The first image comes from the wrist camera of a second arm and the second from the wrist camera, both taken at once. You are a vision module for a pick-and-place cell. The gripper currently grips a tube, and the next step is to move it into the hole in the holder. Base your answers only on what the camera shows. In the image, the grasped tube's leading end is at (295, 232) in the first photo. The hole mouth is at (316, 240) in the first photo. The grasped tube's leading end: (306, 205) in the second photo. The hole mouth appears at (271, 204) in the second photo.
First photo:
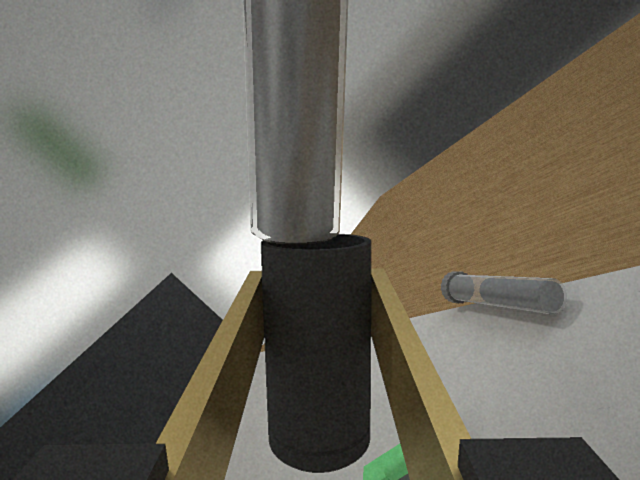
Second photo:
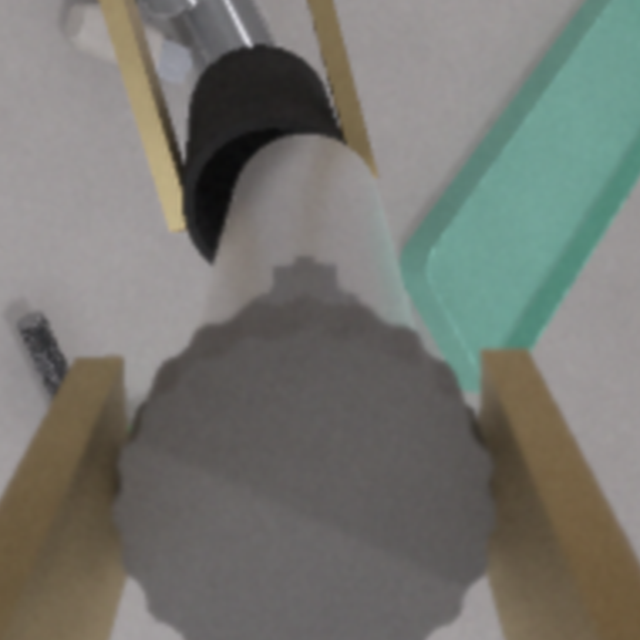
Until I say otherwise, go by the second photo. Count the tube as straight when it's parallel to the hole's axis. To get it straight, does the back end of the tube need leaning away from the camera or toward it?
Away from the camera
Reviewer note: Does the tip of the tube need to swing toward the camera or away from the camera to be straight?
The tip needs to swing 7° toward the camera.
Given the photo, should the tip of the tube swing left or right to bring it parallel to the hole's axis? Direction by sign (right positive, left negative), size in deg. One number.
-3
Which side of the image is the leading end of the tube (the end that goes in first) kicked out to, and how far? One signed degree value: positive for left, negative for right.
-3°
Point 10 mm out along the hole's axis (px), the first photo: (315, 206)
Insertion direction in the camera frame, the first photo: [0.02, 0.99, 0.16]
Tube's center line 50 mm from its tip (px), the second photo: (306, 279)
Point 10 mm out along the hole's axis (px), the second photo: (274, 222)
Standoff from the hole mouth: 2.3 mm
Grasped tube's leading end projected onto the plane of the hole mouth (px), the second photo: (305, 201)
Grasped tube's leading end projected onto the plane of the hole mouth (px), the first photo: (295, 240)
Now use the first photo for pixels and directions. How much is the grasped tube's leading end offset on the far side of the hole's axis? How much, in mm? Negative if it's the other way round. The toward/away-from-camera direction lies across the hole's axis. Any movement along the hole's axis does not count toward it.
1.5
